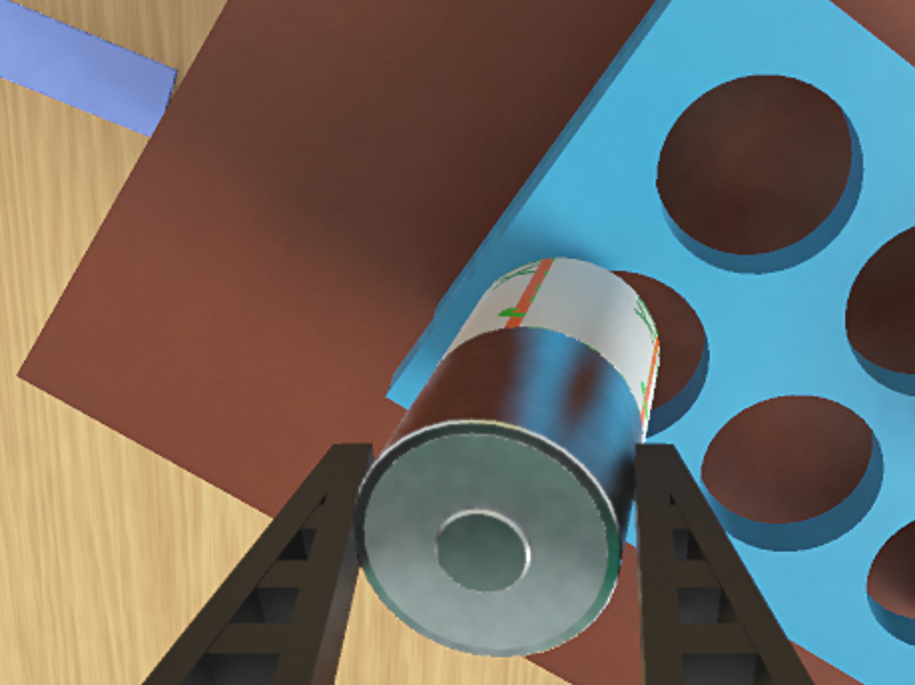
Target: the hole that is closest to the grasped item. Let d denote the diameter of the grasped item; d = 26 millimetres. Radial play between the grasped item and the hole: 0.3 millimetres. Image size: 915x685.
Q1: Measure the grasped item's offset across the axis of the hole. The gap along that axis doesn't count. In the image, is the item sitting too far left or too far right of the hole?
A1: Left
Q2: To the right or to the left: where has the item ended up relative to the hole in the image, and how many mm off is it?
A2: To the left, 6.7 mm
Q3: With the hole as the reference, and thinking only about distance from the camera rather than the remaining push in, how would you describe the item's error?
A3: Closer to the camera than the target
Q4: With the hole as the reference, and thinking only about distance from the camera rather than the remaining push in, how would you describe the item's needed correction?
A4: Further from the camera
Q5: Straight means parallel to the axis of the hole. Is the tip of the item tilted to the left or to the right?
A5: The tip is tilted to the right.
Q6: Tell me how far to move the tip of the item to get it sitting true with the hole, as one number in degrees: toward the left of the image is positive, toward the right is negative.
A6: 7.1°
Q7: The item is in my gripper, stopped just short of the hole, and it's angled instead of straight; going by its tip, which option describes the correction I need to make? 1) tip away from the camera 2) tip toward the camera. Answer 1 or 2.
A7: 2
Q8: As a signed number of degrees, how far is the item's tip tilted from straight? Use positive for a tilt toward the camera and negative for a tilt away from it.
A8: -3.2°
